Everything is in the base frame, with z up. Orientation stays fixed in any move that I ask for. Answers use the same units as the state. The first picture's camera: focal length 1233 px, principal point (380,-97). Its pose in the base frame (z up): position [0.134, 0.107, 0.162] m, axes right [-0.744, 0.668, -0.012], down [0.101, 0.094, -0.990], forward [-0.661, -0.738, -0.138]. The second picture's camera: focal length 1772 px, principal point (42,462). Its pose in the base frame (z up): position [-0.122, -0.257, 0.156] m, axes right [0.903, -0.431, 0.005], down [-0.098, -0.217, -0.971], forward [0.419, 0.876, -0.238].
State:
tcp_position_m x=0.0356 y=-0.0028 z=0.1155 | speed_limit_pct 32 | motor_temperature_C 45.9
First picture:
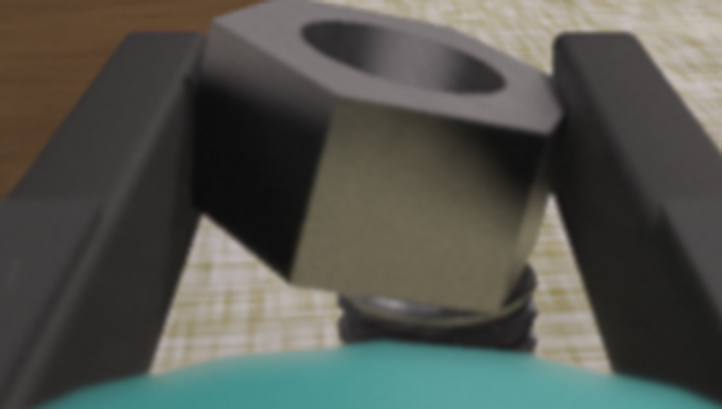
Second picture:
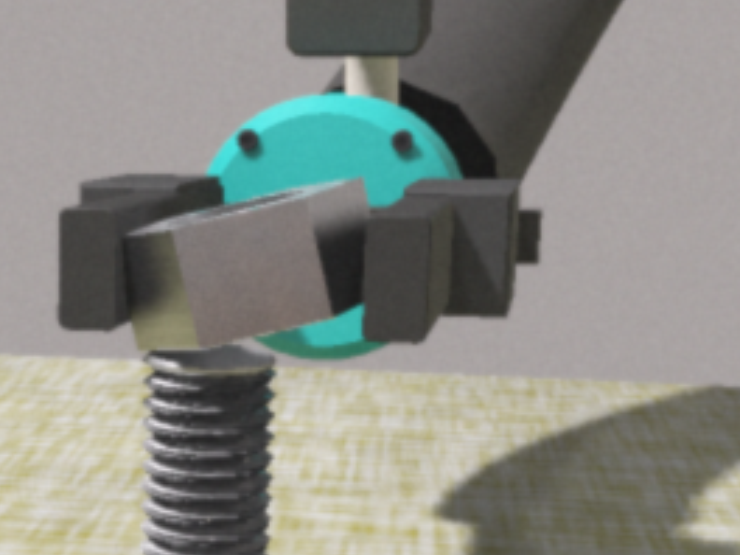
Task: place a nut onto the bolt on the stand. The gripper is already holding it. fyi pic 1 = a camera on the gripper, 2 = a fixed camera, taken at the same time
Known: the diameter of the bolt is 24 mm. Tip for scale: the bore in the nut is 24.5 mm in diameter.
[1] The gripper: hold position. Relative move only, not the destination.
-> x=0.0000 y=0.0000 z=0.0000
